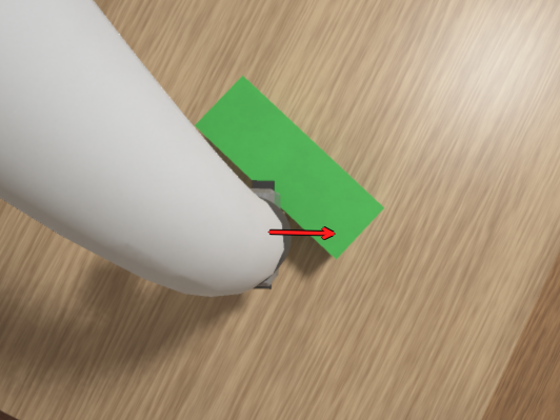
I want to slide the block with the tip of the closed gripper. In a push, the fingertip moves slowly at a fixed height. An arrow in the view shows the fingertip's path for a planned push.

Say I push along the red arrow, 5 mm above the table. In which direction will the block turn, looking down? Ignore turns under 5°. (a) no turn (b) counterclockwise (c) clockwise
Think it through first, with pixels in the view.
The push goes from (270, 232) to (332, 233).
In the view, it goes mostly right.
The center of mass is at (291, 170).
The push's line passes below the center of mass.
Pushing right, below the center of mass, turns it counterclockwise.
Answer: b
